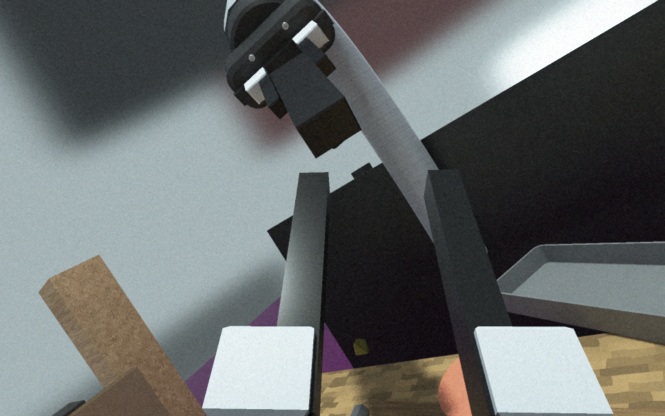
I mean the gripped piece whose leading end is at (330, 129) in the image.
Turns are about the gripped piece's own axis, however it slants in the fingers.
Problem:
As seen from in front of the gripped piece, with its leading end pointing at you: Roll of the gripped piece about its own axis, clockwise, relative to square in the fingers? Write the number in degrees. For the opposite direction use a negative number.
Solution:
10
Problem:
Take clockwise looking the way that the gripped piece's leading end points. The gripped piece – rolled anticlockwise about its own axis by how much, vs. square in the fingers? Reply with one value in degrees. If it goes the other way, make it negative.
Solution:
10
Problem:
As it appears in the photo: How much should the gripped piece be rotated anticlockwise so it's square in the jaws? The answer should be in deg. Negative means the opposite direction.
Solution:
10
